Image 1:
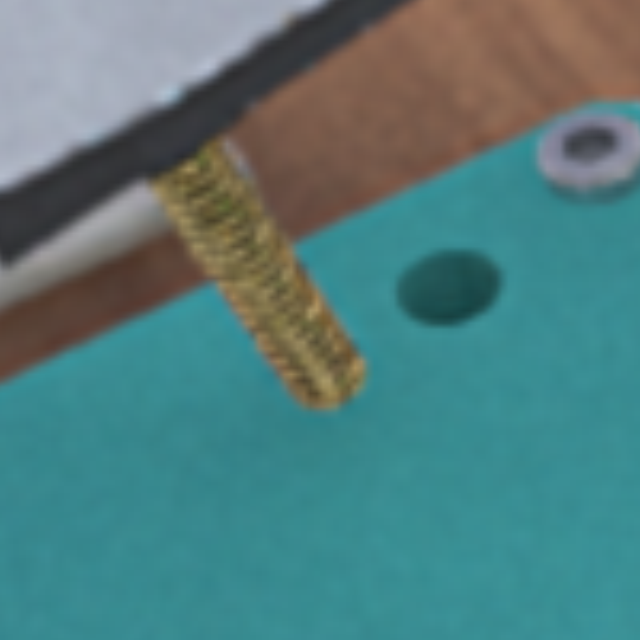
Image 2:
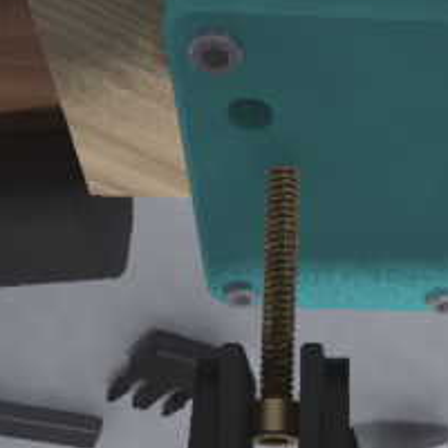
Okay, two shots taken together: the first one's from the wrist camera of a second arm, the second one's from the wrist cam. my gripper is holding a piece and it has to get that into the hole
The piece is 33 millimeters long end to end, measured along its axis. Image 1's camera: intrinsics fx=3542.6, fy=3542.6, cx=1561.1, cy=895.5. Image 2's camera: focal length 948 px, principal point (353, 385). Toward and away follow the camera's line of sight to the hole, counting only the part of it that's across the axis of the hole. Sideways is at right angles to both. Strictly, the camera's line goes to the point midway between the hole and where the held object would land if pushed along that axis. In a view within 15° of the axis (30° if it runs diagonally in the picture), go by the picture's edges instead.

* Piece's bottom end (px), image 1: (330, 381)
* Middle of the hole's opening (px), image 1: (449, 287)
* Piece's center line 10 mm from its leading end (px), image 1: (245, 253)
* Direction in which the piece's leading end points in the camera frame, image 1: [0.09, 0.47, 0.88]
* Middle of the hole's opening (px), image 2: (249, 114)
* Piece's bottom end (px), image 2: (283, 172)
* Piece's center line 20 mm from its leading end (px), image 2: (278, 327)
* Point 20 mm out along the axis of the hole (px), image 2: (239, 263)
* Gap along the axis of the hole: 1.6 mm
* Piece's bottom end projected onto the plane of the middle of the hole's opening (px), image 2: (283, 162)
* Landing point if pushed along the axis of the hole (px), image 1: (338, 402)

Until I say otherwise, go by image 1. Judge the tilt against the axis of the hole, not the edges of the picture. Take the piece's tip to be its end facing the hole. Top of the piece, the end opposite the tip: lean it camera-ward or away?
Away

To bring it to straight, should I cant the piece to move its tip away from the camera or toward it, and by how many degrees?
Tip toward the camera, 2°

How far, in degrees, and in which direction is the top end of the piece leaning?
8° to the left

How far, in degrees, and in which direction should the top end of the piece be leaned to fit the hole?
8° to the right

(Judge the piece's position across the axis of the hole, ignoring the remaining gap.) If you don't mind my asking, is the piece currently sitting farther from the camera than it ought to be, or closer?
closer

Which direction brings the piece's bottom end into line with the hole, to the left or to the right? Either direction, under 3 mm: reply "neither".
Right

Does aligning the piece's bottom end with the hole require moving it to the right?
Yes
